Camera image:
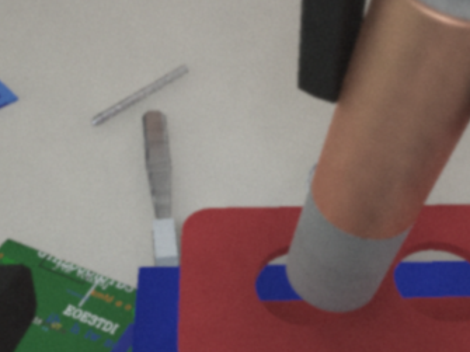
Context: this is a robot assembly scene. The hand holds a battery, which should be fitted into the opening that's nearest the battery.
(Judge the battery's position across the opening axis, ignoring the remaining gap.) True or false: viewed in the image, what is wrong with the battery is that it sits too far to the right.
True
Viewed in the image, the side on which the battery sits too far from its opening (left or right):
Right
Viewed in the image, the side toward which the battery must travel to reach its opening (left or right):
Left
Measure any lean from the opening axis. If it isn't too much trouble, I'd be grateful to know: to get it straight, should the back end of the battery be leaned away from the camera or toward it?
Away
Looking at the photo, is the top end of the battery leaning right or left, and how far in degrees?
Right, 7°
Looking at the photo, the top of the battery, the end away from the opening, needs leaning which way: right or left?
left
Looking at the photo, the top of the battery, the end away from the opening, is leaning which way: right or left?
right
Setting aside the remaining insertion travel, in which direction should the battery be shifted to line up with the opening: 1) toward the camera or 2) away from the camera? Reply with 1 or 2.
1
